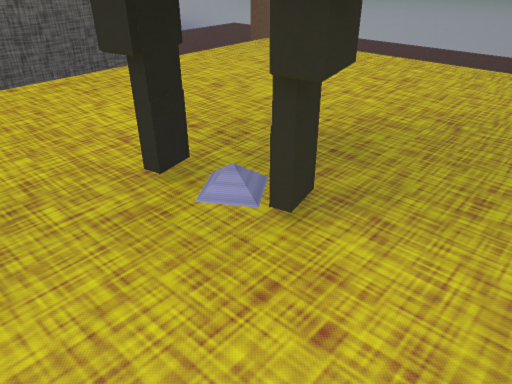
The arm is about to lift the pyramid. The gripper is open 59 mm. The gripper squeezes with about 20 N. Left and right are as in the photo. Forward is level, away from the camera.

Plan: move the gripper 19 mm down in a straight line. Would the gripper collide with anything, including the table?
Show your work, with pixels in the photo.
Path of the gripper's tip: [225, 179] to [226, 213]
Height above the table: 7 mm to -12 mm
After 7 mm, a finger hits the table at [161, 187].
Answer: Yes
